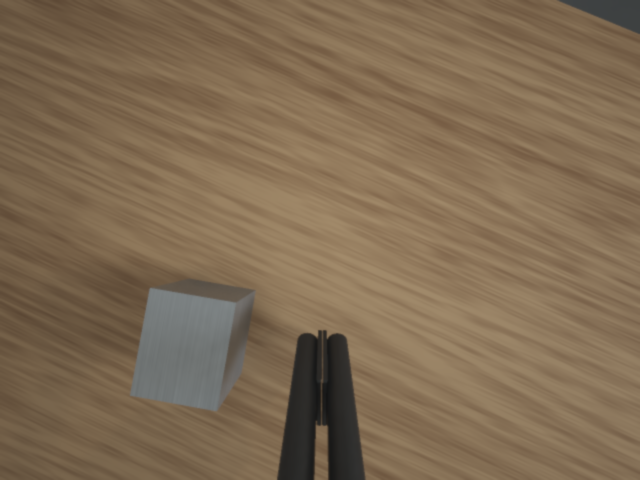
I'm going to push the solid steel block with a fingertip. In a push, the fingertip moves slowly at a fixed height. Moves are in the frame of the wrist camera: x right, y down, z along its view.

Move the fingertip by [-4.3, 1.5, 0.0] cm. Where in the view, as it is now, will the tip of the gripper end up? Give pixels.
[213, 386]

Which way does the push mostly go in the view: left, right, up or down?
left

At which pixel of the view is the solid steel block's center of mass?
[201, 335]

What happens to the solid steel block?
It slides, and turns clockwise by about 30° (seen from above).
